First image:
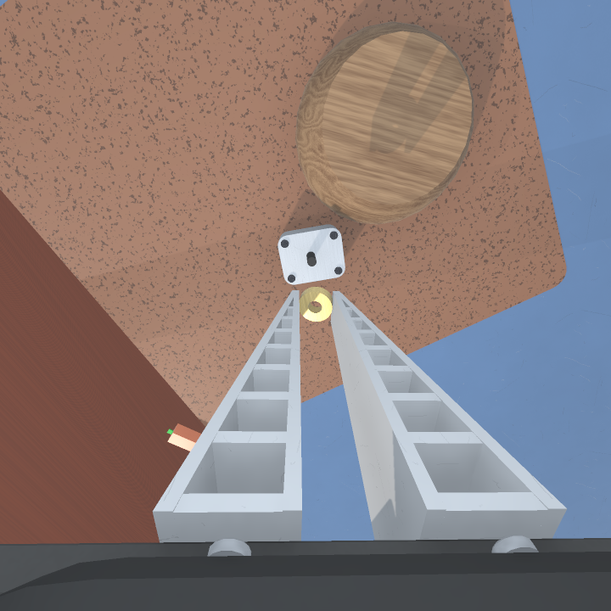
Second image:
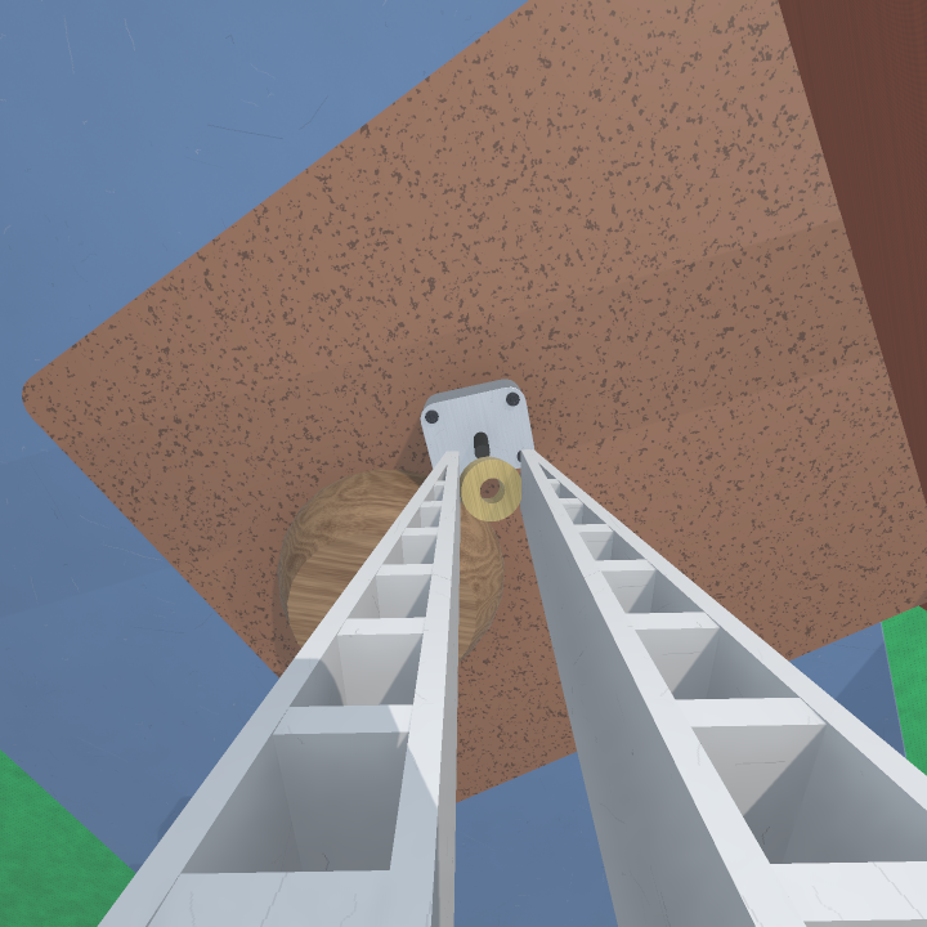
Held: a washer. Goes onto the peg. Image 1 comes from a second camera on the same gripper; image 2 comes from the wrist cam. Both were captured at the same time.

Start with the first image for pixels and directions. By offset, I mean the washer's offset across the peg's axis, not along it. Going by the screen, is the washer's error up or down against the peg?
The error is down on the screen.

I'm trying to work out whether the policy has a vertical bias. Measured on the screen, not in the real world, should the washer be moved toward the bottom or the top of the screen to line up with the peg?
Top

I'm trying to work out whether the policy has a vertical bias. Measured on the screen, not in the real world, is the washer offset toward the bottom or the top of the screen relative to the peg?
Bottom

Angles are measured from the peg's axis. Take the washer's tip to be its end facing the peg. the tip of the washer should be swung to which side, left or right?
left

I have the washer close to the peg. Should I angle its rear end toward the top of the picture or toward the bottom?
Top

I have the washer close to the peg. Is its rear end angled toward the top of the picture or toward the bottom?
Bottom

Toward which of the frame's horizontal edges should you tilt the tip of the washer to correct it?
Toward the bottom edge
